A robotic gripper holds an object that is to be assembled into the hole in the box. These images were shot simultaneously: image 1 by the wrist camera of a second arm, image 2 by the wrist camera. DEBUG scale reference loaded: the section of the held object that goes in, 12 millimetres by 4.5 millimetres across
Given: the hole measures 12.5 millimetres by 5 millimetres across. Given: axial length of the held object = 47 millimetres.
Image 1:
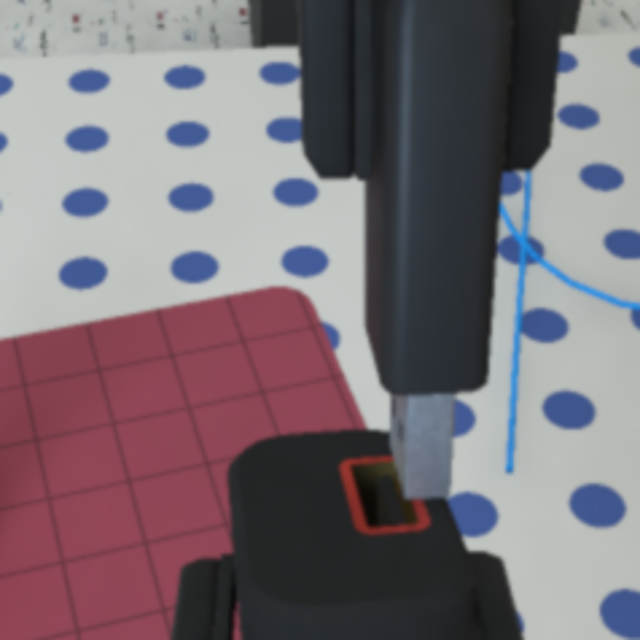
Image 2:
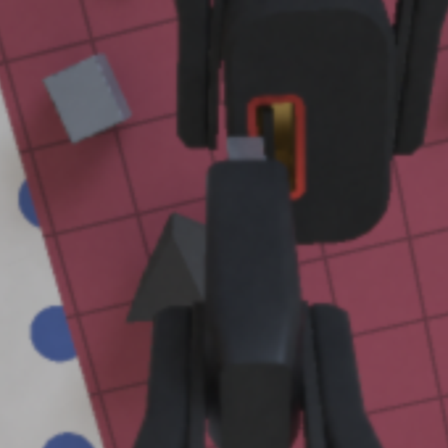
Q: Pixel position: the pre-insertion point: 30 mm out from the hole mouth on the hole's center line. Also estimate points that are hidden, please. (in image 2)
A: [289, 279]
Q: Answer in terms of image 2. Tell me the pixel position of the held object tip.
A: [244, 178]
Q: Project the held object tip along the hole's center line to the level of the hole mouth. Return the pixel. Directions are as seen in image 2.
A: [244, 177]
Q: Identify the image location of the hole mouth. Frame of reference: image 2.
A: [276, 149]
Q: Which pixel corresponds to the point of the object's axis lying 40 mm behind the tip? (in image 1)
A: [433, 20]
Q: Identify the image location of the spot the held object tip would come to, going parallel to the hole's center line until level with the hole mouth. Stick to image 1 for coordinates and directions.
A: [418, 471]
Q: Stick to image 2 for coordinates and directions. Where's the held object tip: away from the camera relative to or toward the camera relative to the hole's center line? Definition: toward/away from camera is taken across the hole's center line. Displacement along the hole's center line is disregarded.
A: Away
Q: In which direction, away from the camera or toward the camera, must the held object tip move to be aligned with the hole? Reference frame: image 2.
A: Toward
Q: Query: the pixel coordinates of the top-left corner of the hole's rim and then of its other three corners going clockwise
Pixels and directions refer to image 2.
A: [255, 104], [295, 102], [297, 191], [258, 193]
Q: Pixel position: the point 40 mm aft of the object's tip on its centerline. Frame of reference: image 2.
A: [253, 370]
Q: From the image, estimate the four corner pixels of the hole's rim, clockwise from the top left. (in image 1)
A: [349, 464], [397, 460], [420, 524], [367, 528]
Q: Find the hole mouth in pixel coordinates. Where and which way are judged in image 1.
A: [383, 493]
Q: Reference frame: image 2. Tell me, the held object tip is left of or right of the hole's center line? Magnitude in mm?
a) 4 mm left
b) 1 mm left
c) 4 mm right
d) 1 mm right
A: a
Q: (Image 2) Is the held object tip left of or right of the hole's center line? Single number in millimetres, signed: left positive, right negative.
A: 4
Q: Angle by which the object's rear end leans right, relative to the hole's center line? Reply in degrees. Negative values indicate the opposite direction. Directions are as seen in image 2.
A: 0.0
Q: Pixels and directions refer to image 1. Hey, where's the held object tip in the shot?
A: [418, 469]
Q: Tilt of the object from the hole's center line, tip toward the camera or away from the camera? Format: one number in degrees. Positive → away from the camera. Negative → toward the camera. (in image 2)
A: 0.0
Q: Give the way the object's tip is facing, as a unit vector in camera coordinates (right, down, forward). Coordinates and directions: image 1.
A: [0.02, 0.82, 0.58]
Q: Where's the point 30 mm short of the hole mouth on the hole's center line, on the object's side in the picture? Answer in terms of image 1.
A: [386, 169]
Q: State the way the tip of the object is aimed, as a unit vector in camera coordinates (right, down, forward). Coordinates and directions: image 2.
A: [0.00, -0.60, 0.80]
